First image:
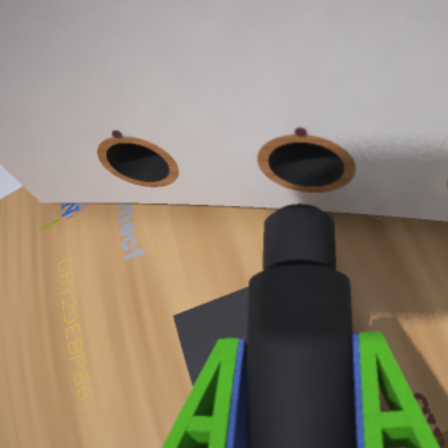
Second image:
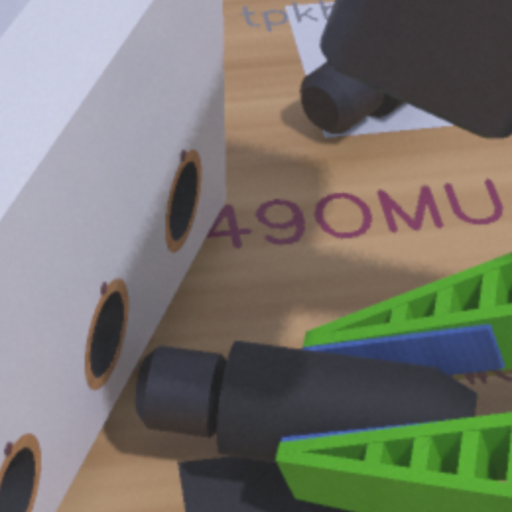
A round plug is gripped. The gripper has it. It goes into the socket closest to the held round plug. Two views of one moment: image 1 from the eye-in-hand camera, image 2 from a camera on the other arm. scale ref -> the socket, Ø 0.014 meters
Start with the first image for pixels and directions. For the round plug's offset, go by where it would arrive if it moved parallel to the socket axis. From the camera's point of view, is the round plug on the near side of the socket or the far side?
The far side.

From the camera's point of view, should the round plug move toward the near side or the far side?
Toward the near side.

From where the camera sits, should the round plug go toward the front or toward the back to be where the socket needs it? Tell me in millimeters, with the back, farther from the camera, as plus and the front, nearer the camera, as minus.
-8.4 mm

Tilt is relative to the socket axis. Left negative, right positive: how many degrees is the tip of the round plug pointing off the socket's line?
-8°

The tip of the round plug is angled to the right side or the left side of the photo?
It is angled to the left side.
